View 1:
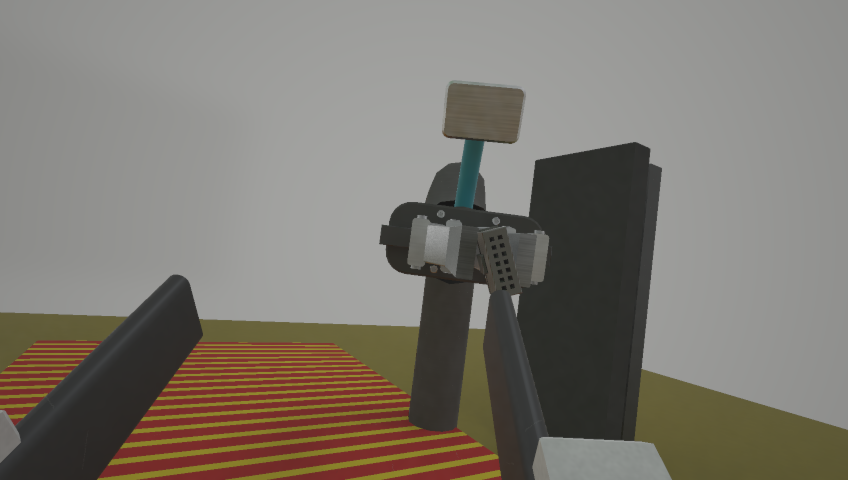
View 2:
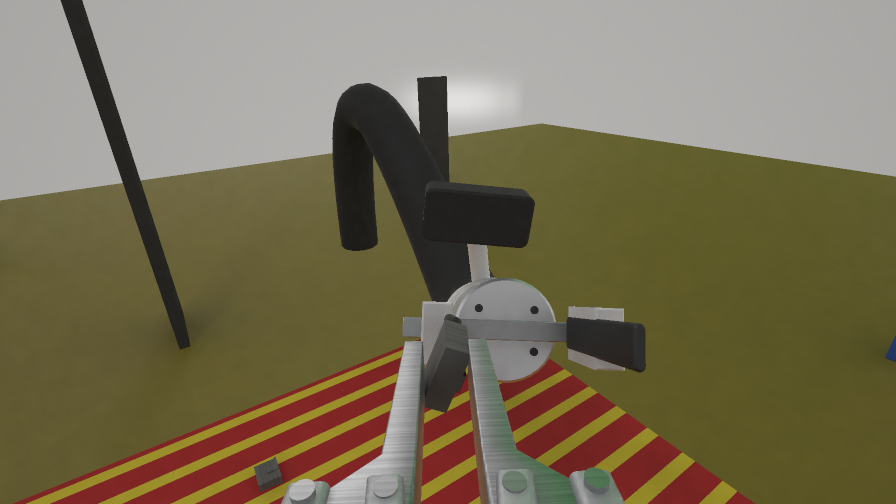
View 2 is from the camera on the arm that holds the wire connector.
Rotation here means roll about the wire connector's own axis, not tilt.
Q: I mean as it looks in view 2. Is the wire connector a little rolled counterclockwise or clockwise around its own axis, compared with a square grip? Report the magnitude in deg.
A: 21° clockwise
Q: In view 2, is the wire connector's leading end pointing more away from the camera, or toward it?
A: away
